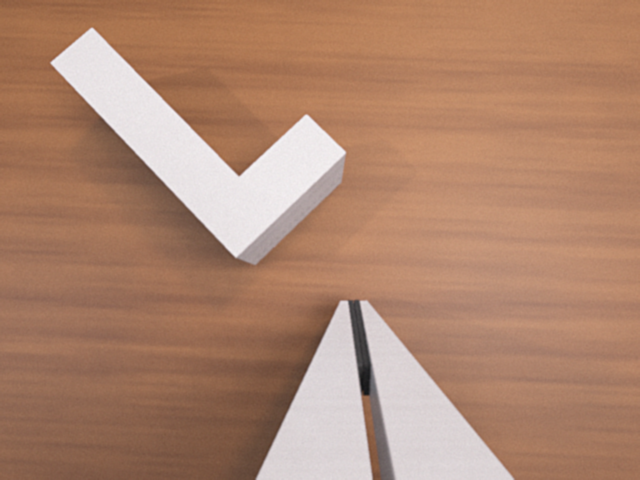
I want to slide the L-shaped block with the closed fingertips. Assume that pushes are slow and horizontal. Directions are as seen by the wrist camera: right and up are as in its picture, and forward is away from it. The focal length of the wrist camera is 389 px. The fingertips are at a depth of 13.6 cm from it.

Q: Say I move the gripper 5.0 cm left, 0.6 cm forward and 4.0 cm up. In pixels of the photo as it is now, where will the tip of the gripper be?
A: [213, 199]

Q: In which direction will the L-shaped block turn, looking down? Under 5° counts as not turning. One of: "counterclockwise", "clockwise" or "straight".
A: clockwise

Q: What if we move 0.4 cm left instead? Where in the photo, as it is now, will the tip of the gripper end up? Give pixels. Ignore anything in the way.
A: [341, 312]

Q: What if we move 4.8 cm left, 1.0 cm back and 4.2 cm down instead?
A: [207, 447]

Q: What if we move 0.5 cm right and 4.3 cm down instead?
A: [366, 434]

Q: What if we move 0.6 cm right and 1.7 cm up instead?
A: [370, 262]
